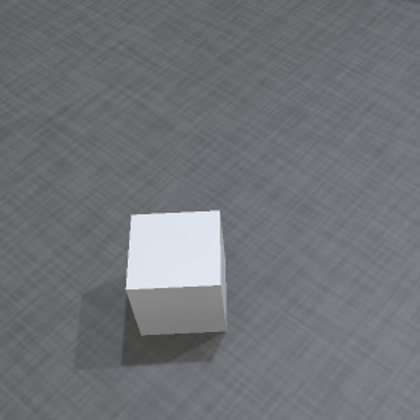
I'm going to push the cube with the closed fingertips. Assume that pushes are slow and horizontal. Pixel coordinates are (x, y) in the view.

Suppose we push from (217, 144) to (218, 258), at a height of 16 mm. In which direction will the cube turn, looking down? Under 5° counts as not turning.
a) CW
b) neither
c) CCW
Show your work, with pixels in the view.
In the view, it goes mostly down.
The center of mass is at (179, 274). Projected to the push's height, it's at (177, 263).
The push's line passes right of the center of mass.
Pushing down, right of the center of mass, turns it clockwise.
Answer: a
